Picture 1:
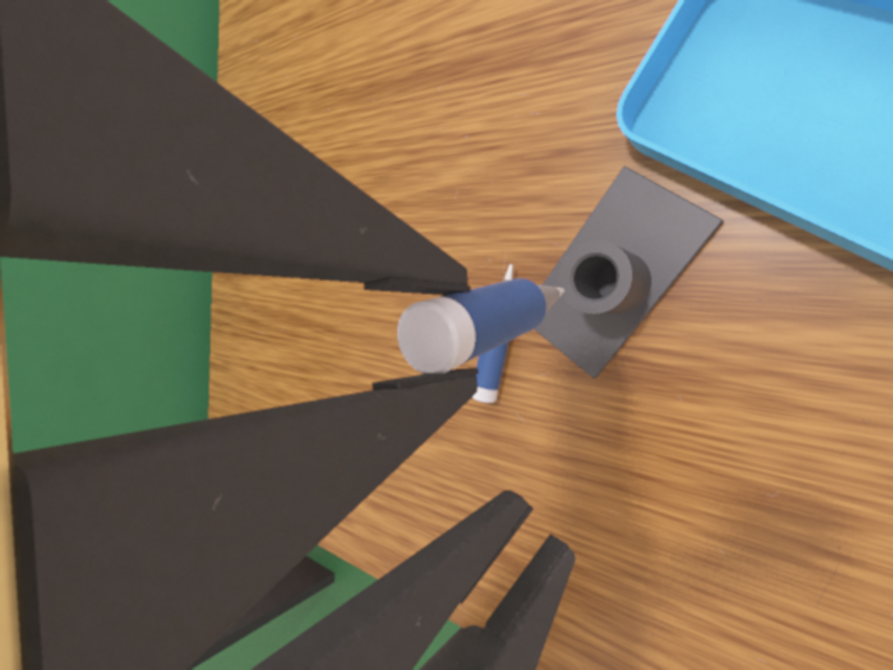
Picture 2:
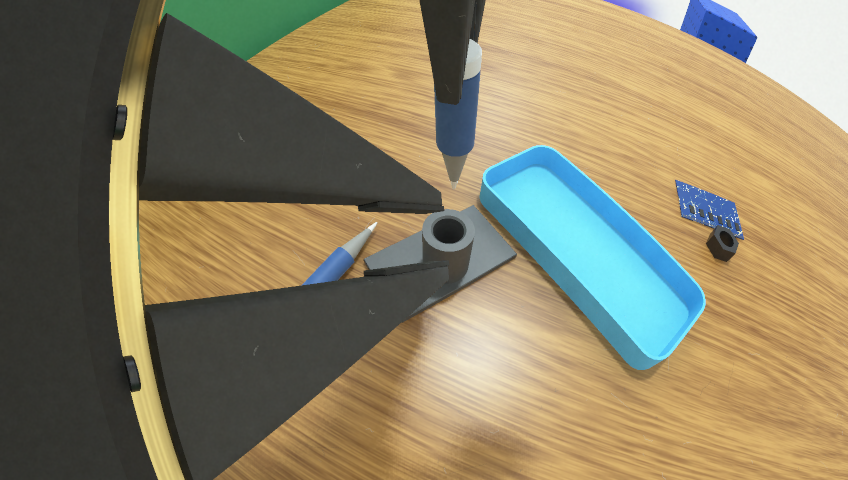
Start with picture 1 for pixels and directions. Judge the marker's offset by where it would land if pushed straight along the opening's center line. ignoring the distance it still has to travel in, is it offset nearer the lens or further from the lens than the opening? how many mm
nearer the lens, 5.6 mm

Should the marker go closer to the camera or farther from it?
Farther

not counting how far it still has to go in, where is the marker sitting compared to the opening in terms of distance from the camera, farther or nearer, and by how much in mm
nearer, 5.6 mm

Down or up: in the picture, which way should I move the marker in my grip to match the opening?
up

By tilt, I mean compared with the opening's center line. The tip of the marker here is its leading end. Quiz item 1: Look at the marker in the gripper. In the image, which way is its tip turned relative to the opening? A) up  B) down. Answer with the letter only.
A

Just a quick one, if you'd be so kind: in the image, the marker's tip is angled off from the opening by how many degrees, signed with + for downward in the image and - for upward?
-9°

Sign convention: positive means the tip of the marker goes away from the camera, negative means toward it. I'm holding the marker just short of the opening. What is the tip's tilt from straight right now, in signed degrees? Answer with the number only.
3

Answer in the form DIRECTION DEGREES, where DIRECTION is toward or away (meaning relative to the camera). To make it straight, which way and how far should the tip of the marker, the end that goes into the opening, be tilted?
toward 3
